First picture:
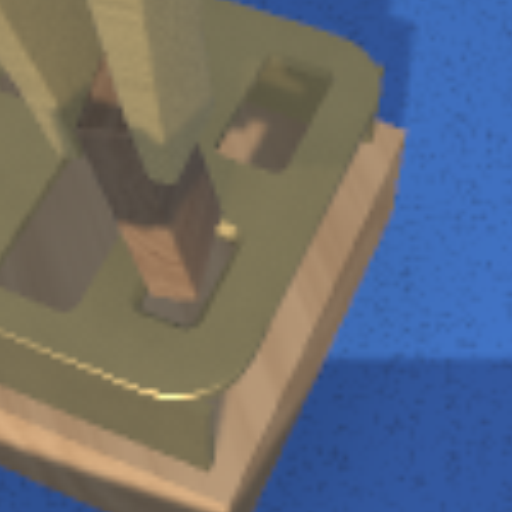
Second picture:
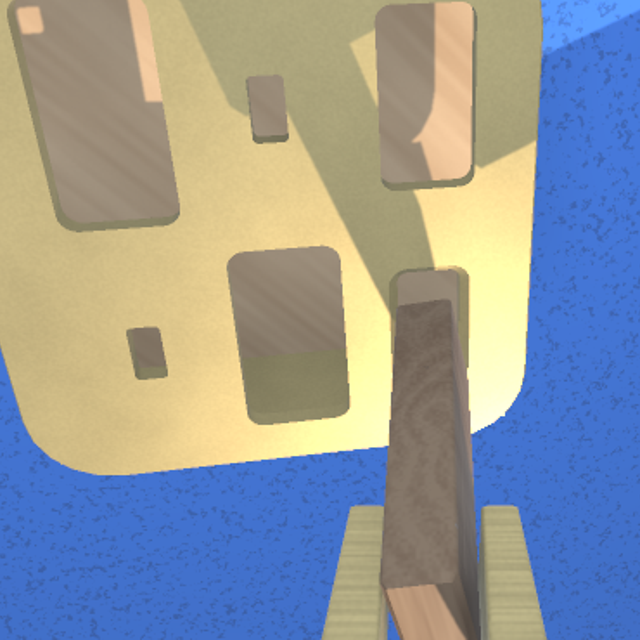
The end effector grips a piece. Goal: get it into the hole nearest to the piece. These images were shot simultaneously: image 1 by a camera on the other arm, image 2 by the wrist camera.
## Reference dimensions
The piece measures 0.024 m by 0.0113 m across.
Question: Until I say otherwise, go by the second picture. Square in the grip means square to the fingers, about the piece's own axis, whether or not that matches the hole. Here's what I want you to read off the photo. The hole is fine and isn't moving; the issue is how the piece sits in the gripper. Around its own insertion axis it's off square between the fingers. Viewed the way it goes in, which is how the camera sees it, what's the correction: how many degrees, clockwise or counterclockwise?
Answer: 10.4 degrees clockwise

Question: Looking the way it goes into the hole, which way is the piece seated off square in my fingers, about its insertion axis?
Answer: Counterclockwise

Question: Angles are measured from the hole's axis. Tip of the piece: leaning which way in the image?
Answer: Right

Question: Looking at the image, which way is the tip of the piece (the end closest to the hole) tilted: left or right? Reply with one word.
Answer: right

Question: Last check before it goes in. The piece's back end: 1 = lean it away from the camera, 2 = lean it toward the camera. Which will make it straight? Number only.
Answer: 2

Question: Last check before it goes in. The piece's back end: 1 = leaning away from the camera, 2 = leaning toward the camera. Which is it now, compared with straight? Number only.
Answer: 1

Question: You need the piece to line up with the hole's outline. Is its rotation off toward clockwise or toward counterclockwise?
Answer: It's off toward counterclockwise.

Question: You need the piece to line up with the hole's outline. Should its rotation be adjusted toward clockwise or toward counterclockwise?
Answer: It should be adjusted toward clockwise.
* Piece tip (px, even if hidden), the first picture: (187, 253)
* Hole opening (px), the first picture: (188, 268)
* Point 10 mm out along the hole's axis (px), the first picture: (187, 243)
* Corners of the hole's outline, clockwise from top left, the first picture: (185, 216), (238, 235), (190, 324), (136, 303)
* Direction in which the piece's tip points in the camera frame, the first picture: [0.16, 0.55, 0.82]
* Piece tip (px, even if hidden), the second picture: (433, 343)
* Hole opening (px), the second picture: (430, 327)
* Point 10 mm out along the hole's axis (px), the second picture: (437, 354)
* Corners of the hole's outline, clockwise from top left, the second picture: (397, 278), (460, 272), (460, 372), (401, 378)
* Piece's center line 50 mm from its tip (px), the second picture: (433, 558)
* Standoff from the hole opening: 5.9 mm
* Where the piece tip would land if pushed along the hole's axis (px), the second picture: (429, 327)
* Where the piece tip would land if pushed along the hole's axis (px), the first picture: (187, 268)
